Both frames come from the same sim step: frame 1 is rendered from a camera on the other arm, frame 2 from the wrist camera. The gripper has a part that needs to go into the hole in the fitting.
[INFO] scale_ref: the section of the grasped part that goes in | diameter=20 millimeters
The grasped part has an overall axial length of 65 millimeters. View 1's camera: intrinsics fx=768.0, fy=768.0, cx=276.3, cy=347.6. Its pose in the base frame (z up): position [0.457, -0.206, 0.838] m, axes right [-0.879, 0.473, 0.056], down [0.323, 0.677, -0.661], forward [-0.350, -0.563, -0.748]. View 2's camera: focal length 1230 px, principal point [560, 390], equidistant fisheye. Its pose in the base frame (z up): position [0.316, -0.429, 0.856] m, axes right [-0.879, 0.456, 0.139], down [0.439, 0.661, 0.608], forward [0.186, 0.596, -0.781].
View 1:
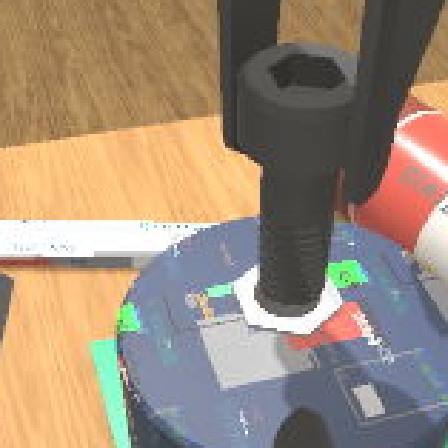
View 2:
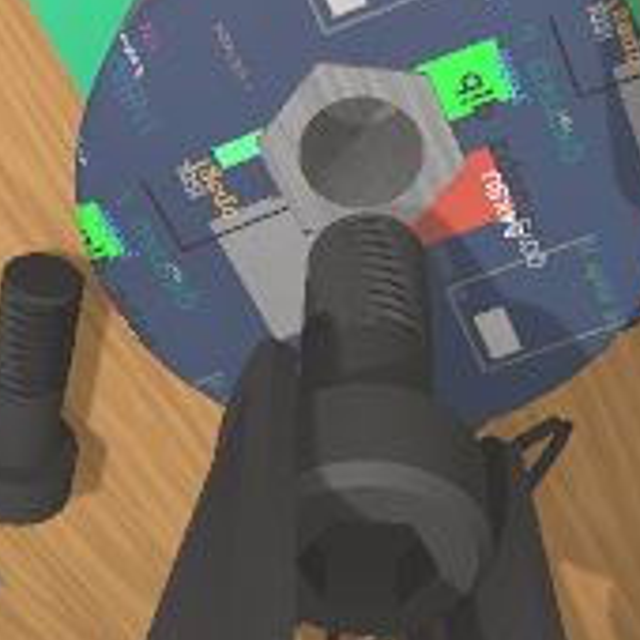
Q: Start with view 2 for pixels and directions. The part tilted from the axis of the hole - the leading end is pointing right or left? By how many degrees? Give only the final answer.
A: right, 1.0°
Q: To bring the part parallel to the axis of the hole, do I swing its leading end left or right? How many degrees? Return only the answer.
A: left, 1.0°
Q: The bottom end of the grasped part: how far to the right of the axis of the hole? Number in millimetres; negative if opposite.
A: 0.8
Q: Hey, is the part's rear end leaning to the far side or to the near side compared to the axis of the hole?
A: far side
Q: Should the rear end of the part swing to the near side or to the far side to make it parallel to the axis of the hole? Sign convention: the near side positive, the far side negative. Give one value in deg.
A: 2.2
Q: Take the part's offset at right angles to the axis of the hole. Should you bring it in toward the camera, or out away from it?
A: In toward the camera
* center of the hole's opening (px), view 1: [287, 293]
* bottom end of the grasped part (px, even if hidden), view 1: [291, 282]
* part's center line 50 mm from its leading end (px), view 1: [302, 133]
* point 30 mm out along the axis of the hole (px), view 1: [294, 217]
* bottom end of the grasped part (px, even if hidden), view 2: [367, 262]
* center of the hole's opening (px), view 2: [361, 153]
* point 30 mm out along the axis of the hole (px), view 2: [361, 245]
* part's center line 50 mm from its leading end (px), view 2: [366, 477]
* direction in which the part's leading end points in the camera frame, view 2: [-0.12, -0.64, 0.76]
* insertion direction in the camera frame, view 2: [-0.14, -0.61, 0.78]
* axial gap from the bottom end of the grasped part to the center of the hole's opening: 15.9 mm
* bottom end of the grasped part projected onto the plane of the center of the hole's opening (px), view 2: [366, 213]
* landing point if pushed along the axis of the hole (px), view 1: [288, 320]
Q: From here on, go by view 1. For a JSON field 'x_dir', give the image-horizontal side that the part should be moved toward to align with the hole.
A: left
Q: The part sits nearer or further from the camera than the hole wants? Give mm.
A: Nearer, 11.6 mm.
